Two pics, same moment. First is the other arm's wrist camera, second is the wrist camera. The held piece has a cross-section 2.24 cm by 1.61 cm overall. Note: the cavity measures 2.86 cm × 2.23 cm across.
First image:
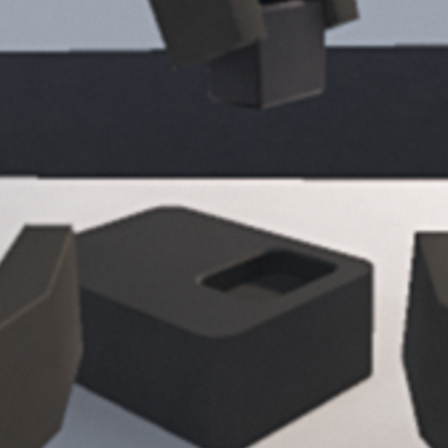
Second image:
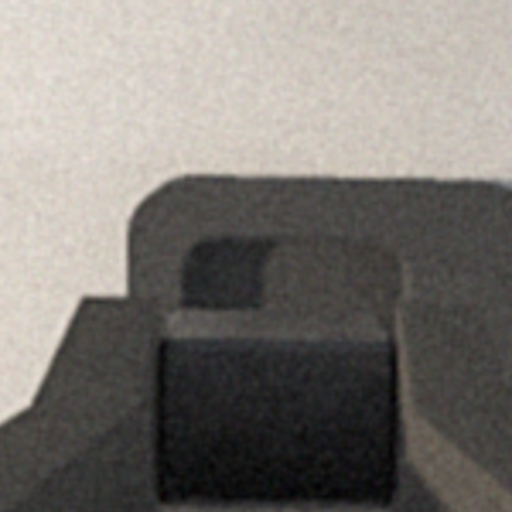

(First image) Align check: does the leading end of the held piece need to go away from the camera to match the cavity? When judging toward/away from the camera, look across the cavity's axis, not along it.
no
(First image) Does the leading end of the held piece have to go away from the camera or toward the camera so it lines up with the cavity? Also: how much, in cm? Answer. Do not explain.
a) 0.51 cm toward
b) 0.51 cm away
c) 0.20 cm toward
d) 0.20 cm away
c
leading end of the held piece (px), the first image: [268, 96]
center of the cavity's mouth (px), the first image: [267, 273]
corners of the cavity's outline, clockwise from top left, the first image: [191, 279], [274, 246], [342, 266], [259, 303]
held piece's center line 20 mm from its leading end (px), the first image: [265, 4]
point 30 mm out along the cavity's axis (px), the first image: [263, 149]
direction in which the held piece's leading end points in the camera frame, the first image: [0.05, 0.93, 0.37]
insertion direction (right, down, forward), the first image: [0.04, 0.93, 0.37]
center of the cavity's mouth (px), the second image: [294, 326]
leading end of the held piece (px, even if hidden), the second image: [275, 385]
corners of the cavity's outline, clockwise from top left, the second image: [185, 239], [406, 243], [401, 412], [183, 408]
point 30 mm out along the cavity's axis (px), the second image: [297, 364]
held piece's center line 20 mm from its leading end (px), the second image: [276, 424]
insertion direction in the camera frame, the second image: [0.01, -0.17, 0.99]
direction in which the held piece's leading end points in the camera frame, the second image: [0.01, -0.17, 0.99]
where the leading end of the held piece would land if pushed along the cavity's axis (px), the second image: [275, 328]
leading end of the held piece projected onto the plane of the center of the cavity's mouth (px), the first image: [273, 269]
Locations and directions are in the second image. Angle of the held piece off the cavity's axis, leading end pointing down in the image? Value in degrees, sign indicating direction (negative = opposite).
0
